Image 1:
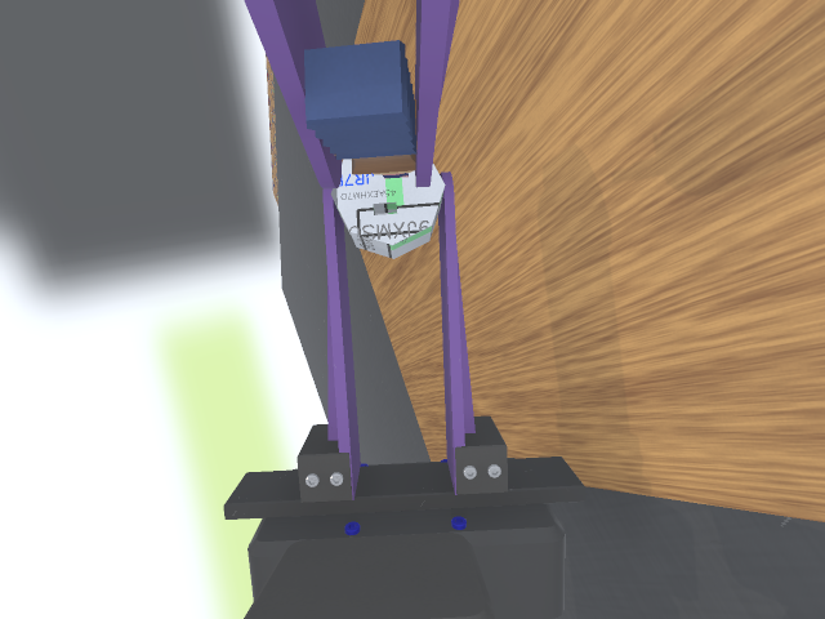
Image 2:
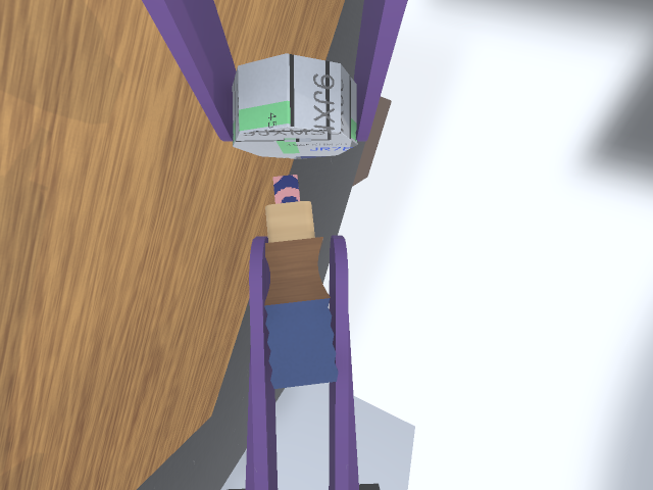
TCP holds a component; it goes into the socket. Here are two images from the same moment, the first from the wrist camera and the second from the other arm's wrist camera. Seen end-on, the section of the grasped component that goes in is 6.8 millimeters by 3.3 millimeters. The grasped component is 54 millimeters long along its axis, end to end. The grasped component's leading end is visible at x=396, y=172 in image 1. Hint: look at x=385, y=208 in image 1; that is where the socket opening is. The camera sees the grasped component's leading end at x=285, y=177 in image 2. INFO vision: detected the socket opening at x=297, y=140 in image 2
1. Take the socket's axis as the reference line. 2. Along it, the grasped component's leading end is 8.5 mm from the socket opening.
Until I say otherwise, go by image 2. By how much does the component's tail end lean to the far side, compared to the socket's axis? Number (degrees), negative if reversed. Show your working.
If it were straight, the component would be seen about 81° from end-on
It's seen about 69° from end-on
Its tail end leans 81 - 69 = 12° to the near side, so its tip points to the far side
=> -12
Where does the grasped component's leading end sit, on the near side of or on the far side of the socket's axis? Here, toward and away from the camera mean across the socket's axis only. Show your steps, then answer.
Image 2: tip at x=285, y=177, socket at x=297, y=140
Image 1: tip at x=396, y=172, socket at x=385, y=208
Let g be the gap along the axis, d the offset away from image 2's camera, and s the offset to the right in image 2
s ≈ -3.3 mm
In image 2 it looks 10.1 mm out along the axis: 0.97 g + 0.26 d = 10.1
In image 1 it looks 9.4 mm out along the axis: 0.37 g + 0.91 d + 0.16 s = 9.4
Solving: g = 8.4 mm, d = 7.5 mm
=> far side
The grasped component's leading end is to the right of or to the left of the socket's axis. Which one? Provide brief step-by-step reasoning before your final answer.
Tip at x=285, y=177, socket at x=297, y=140
Gap along the axis ≈ 8.5 mm
Pushed straight in, it lands at x=285, y=147
Its miss has a component of 12.4 px left
Scale that way ≈ 3.73 px/mm
Offset = 12.4 / 3.73 = 3.3 mm
=> left
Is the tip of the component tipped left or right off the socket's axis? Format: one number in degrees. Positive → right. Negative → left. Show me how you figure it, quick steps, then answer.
Tip at x=285, y=177
50 mm back along its center line: x=304, y=361
If it were straight, that would be at x=287, y=352
The difference has a component of 16.1 px right
At about 3.67 px/mm, that's 16.1 / 3.67 = 4.4 mm
Its tail end leans asin(4.4 / 50) = 5° that way, so its tip points left
=> -5
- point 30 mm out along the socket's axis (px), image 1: x=377, y=158
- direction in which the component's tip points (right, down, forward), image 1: [0.11, -0.07, 0.99]
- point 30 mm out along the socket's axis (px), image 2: x=298, y=255
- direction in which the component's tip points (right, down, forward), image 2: [-0.11, -0.98, 0.16]
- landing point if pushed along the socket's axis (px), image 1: x=397, y=185
